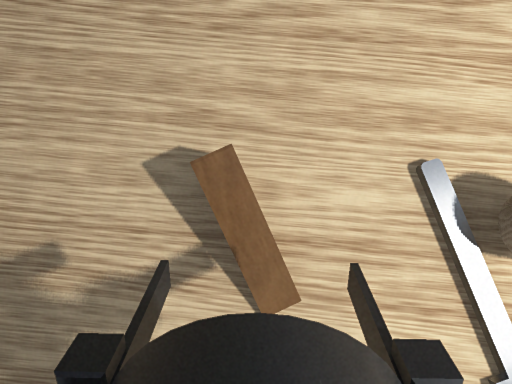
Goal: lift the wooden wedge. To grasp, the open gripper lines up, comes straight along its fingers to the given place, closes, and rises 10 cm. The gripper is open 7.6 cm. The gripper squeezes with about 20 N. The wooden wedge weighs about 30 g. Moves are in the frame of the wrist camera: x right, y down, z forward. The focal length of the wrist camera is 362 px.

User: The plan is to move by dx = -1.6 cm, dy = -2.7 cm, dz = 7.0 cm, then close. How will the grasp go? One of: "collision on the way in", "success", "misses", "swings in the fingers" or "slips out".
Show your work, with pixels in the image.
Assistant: Open fingertips: (170, 204) and (292, 205)
Their height above the table: 0.7 cm
Way in: clear.
The fingers overlap it by 2.2 cm from their tips.
Width at the pads: 3.5 cm
Once gripped, the pads press on it head-on.
Weight: about 30 g
Center of mass: (239, 214)
The pads can hold that.
Answer: success

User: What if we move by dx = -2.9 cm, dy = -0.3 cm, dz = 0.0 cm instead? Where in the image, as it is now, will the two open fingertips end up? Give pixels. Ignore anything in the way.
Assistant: (101, 263) and (279, 266)

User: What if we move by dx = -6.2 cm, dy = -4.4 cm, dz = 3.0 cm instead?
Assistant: (62, 173) and (210, 175)

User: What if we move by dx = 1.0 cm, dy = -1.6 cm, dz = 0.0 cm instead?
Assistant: (194, 235) and (372, 238)
